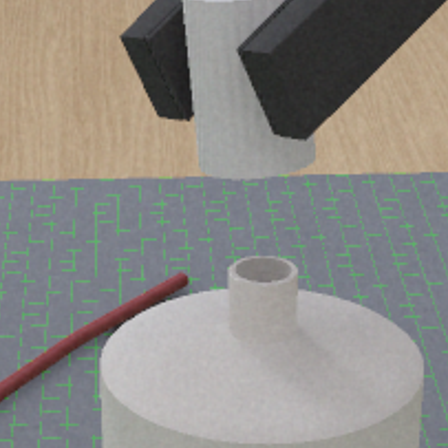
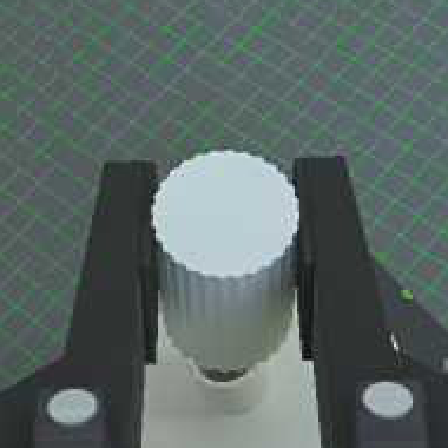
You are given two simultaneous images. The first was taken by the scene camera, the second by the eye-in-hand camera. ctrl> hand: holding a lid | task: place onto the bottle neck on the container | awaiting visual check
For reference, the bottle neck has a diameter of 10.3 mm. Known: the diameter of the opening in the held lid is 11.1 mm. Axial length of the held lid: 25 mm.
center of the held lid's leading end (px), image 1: [257, 162]
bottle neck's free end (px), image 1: [263, 269]
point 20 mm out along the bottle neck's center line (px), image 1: [266, 142]
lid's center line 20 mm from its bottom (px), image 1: [245, 24]
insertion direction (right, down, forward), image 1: [0.01, 0.86, 0.51]
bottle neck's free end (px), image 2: [224, 354]
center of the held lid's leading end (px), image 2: [227, 311]
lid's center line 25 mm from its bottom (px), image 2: [225, 213]
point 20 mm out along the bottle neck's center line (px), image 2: [199, 287]
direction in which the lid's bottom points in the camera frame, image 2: [0.01, 0.57, 0.82]
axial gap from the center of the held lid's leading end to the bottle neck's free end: 15.7 mm
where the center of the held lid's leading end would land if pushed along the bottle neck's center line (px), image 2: [245, 362]
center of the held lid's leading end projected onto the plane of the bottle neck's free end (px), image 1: [255, 260]

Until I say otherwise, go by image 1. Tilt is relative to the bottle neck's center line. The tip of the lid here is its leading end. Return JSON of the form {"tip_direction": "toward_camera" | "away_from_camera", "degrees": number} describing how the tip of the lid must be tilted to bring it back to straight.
{"tip_direction": "away_from_camera", "degrees": 6}

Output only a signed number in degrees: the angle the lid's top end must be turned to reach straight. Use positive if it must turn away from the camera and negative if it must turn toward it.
-6

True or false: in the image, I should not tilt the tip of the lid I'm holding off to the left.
False

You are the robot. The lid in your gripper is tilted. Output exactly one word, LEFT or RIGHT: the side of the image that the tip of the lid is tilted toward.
RIGHT

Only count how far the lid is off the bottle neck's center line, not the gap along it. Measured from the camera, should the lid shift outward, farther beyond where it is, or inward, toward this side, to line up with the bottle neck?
Inward

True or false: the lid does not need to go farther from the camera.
True

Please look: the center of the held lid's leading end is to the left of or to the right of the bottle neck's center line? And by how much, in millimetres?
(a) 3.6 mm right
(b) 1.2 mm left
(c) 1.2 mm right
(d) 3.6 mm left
b
